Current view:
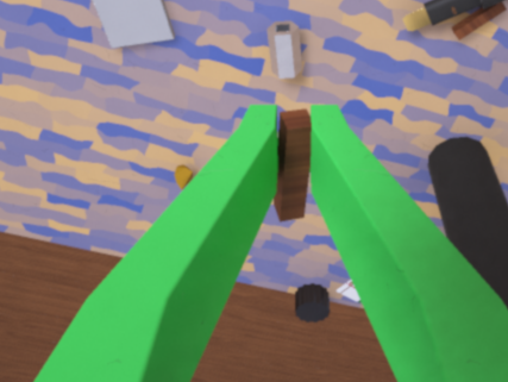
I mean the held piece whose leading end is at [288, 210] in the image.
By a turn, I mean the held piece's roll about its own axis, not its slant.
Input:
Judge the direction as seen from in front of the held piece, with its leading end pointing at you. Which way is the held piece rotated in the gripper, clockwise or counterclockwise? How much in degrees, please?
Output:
16° clockwise

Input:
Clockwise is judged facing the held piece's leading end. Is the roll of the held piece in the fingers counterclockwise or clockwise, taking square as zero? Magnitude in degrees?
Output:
16° clockwise
